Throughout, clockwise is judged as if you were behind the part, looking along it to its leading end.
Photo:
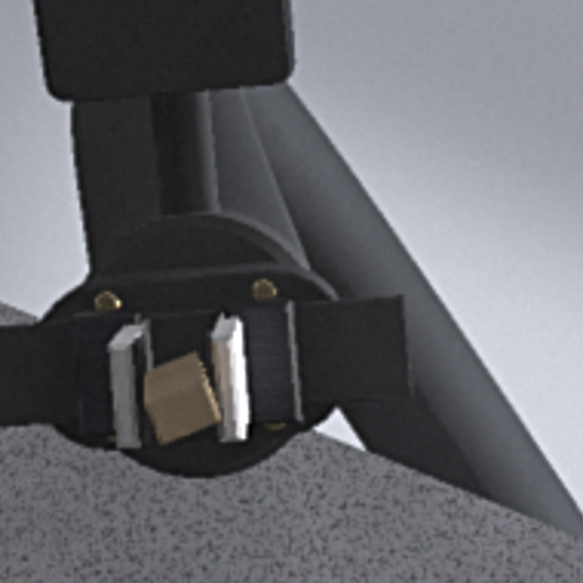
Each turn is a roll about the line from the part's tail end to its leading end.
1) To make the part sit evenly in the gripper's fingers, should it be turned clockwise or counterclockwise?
Counterclockwise
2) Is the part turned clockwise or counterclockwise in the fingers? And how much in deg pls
17° clockwise
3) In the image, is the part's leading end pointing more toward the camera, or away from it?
Toward
